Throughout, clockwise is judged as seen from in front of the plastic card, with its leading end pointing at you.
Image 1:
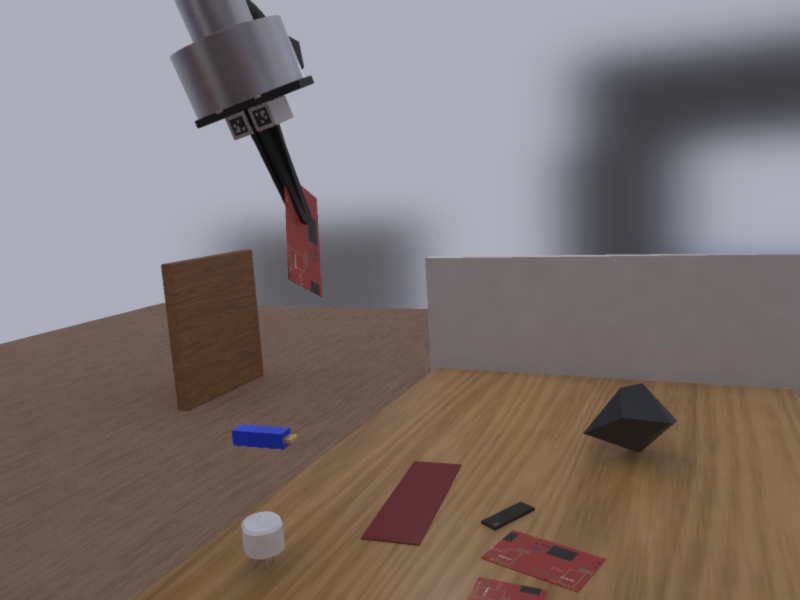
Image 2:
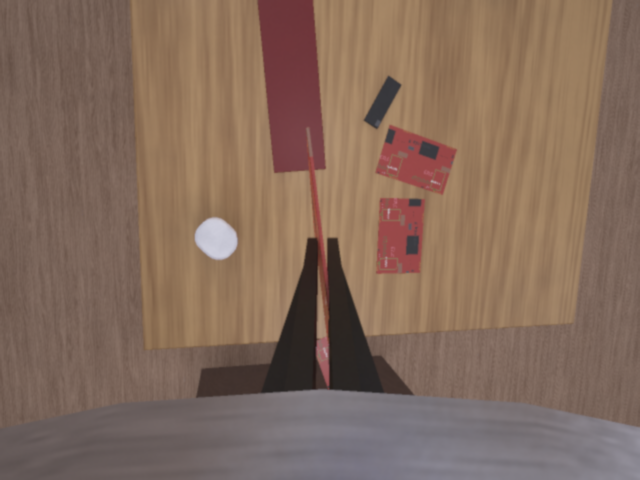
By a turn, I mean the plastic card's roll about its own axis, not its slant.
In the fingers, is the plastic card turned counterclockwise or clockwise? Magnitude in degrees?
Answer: clockwise, 7 degrees
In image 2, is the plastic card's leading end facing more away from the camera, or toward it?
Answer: away
